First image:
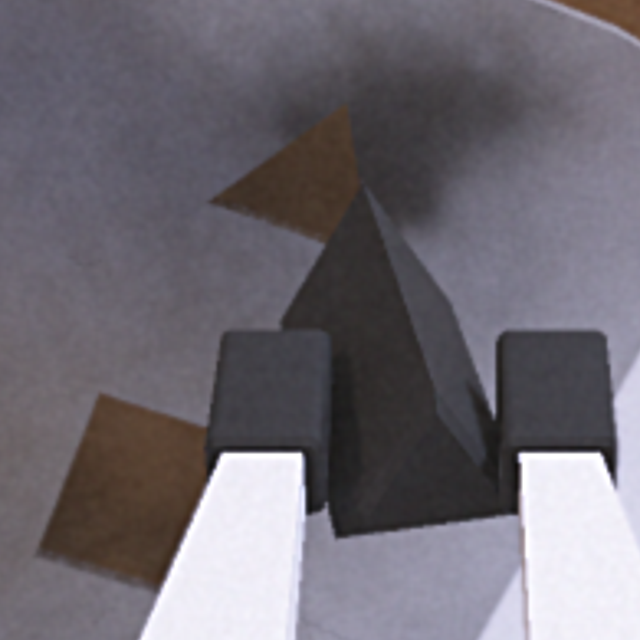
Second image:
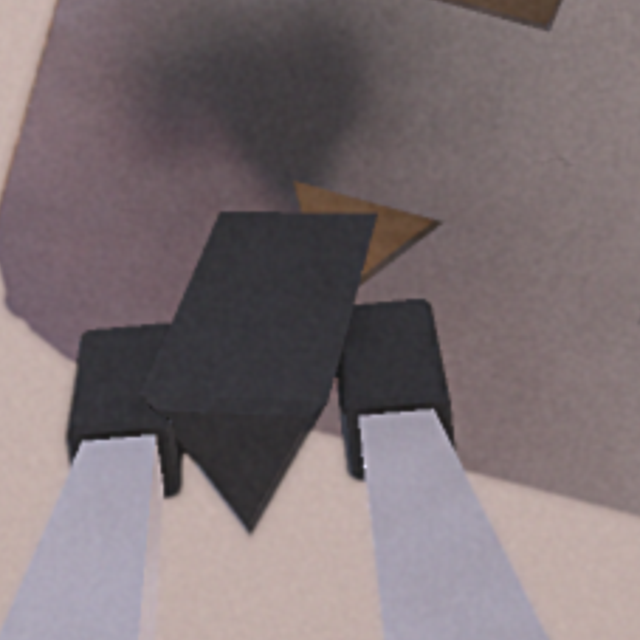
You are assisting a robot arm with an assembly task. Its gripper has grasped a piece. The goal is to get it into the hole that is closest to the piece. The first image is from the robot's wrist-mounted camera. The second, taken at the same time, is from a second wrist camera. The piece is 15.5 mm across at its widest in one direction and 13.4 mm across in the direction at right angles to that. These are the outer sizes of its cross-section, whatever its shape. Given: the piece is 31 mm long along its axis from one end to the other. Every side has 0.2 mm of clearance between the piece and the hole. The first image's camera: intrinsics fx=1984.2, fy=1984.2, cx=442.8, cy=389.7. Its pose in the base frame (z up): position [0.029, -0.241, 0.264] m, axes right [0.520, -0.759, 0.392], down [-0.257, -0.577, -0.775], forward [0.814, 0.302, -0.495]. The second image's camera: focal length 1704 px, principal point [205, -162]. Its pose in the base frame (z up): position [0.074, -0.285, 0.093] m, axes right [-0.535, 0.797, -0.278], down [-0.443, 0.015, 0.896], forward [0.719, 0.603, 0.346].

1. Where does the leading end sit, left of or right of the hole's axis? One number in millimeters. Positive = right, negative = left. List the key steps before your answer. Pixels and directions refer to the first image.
Leading end at [363, 264], hole at [308, 190]
Gap along the axis ≈ 6.8 mm
Pushed straight in, it lands at [363, 227]
Its miss has a component of 56.2 px right
Scale that way ≈ 11.07 px/mm
Offset = 56.2 / 11.07 = 5.1 mm
Final answer: 5.1
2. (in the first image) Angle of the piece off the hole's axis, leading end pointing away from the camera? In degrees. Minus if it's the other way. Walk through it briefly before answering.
Leading end at [363, 264]
30 mm back along its center line: [432, 477]
If it were straight, that would be at [360, 461]
The difference has a component of 18.3 px farther from the camera
At about 10.74 px/mm, that's 18.3 / 10.74 = 1.7 mm
Its back end leans asin(1.7 / 30) = 3° that way, so its leading end points closer to the camera
Final answer: -3
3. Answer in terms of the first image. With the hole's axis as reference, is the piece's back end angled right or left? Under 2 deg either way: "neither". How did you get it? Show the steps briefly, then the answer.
Leading end at [363, 264]
30 mm back along its center line: [432, 477]
If it were straight, that would be at [360, 461]
The difference has a component of 73.0 px right
At about 13.16 px/mm, that's 73.0 / 13.16 = 5.5 mm
Its back end leans asin(5.5 / 30) = 11° that way, so its leading end points left
Final answer: Right
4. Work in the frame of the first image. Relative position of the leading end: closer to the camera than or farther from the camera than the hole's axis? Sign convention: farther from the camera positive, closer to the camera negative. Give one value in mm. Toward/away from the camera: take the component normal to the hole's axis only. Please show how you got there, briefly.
The first image: leading end at [363, 264], hole at [308, 190]
The second image: leading end at [304, 249], hole at [354, 238]
Let g be the gap along the axis, d the offset away from the first image's camera, and s the offset to the right in the first image
s ≈ 5.1 mm
In the first image it looks 6.2 mm out along the axis: 0.46 g + 0.89 d - 0.03 s = 6.2
In the second image it looks 0.7 mm out along the axis: 0.55 g - 0.83 d - 0.03 s = 0.7
Solving: g = 6.9 mm, d = 3.6 mm
Final answer: 3.6
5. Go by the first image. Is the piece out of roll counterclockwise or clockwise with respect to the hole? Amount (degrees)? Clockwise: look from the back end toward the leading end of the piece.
23 deg counterclockwise
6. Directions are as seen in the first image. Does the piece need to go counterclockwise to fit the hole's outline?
No
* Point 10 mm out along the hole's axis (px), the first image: [305, 244]
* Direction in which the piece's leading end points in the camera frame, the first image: [-0.21, -0.59, 0.78]
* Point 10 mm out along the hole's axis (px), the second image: [358, 298]
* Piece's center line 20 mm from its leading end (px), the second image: [264, 369]
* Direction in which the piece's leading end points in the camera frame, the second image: [0.23, -0.30, 0.93]
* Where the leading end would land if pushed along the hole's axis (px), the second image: [303, 210]
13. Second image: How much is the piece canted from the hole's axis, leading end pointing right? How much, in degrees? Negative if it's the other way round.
11
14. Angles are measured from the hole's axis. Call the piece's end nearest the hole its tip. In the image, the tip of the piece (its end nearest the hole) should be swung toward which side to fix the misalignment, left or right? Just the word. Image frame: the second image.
left
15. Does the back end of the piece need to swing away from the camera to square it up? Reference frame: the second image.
Yes
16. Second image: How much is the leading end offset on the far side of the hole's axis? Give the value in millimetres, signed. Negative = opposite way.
-3.6
